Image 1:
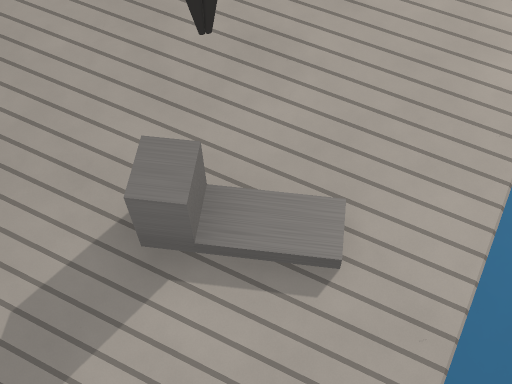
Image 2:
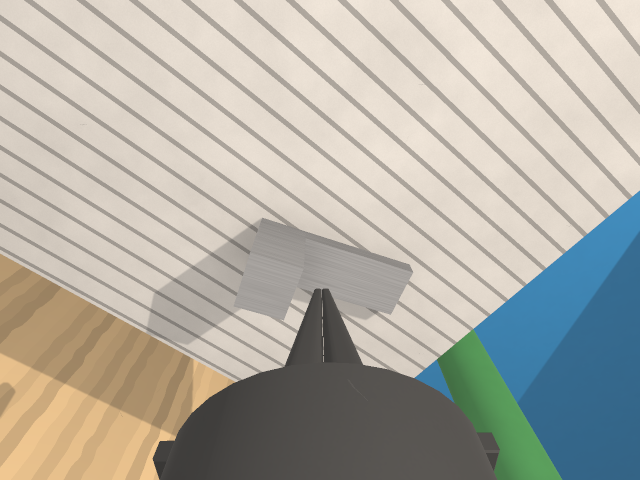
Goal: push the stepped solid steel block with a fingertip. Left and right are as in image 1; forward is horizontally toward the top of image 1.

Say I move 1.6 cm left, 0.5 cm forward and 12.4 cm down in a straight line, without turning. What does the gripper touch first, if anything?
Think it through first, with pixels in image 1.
Path of the gripper's tip: (203, 25) to (194, 154)
Height above the table: 13.2 cm to 0.8 cm
Nothing is in the way.
Answer: Nothing
